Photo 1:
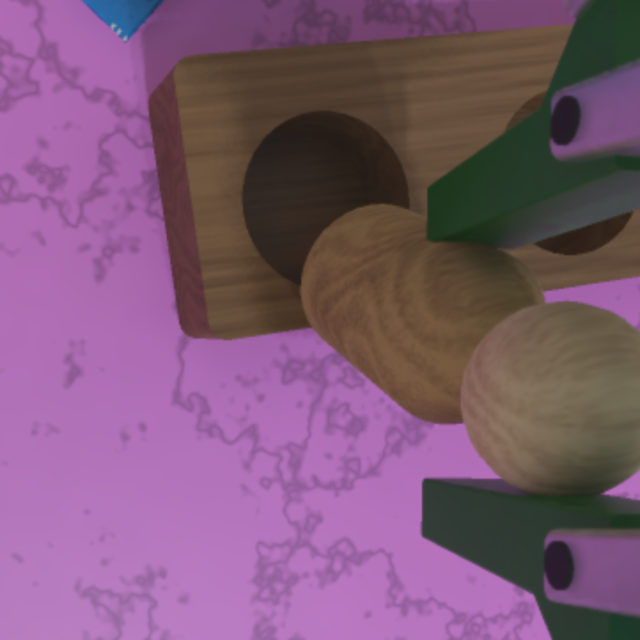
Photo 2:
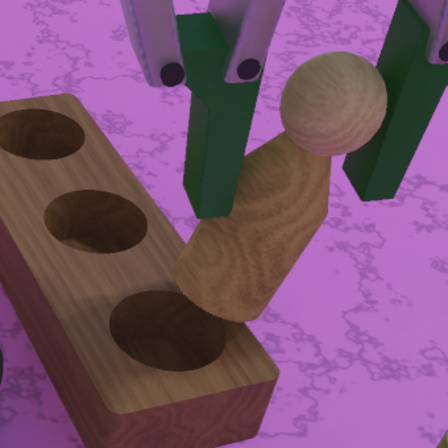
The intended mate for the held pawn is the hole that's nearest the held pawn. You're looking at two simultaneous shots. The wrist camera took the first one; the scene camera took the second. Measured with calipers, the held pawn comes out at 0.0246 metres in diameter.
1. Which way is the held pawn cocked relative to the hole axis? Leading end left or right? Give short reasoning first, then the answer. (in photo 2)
Leading end at (216, 290)
50 mm back along its center line: (324, 117)
If it were straight, that would be at (266, 113)
The difference has a component of 59.2 px right
At about 4.76 px/mm, that's 59.2 / 4.76 = 12.4 mm
Its rear end leans asin(12.4 / 50) = 14° that way, so its leading end points left
Final answer: left
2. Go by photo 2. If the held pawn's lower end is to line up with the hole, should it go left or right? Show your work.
Leading end at (216, 290), hole at (167, 329)
Gap along the axis ≈ 7.0 mm
Pushed straight in, it lands at (211, 311)
Its miss has a component of 37.4 px right
Scale that way ≈ 4.03 px/mm
Offset = 37.4 / 4.03 = 9.3 mm
Final answer: left
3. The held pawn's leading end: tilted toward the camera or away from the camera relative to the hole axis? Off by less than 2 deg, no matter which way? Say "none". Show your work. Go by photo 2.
If it were straight, the held pawn would be seen about 51° from end-on
It's seen about 61° from end-on
Its rear end leans 61 - 51 = 10° away from the camera, so its leading end points toward the camera
Final answer: toward
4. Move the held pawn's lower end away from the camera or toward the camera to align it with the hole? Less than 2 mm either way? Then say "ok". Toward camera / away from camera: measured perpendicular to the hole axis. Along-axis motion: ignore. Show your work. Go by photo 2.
Photo 2: leading end at (216, 290), hole at (167, 329)
Photo 1: leading end at (372, 280), hole at (327, 201)
Let g be the gap along the axis, d the offset away from photo 2's camera, and s the offset to the right in photo 2
s ≈ 9.3 mm
In photo 2 it looks 12.2 mm out along the axis: 0.74 g + 0.67 d - 0.02 s = 12.2
In photo 1 it looks 14.1 mm across the axis (down is positive): 0.73 d + 0.68 s = 14.1
Solving: g = 7.1 mm, d = 10.7 mm
Final answer: toward
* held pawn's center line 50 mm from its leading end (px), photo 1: (546, 390)
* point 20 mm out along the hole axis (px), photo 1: (377, 184)
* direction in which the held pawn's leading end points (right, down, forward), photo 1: [-0.26, -0.34, 0.90]
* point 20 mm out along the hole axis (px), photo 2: (182, 267)
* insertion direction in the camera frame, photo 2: [-0.06, 0.71, 0.70]
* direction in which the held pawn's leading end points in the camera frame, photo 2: [-0.34, 0.72, 0.61]
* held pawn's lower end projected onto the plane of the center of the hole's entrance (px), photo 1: (355, 282)
